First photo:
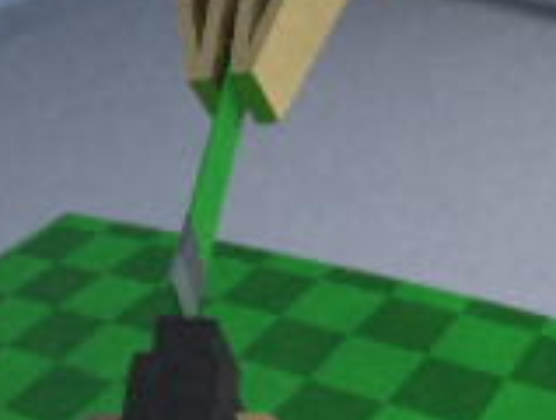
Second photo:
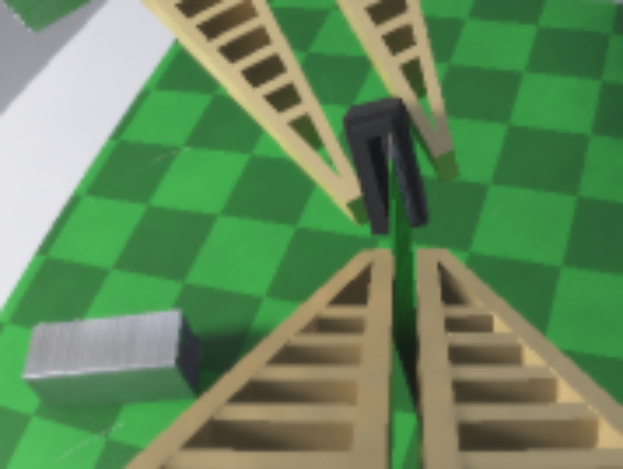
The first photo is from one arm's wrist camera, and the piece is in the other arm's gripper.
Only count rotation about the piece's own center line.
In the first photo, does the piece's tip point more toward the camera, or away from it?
toward

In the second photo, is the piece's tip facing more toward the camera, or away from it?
away

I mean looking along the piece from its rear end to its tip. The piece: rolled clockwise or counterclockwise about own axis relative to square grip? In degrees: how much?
counterclockwise, 13.3°

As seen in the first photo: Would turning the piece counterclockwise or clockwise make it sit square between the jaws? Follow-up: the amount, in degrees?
counterclockwise, 13.3°

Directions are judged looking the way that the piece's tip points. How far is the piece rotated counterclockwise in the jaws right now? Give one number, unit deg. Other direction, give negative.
13.3
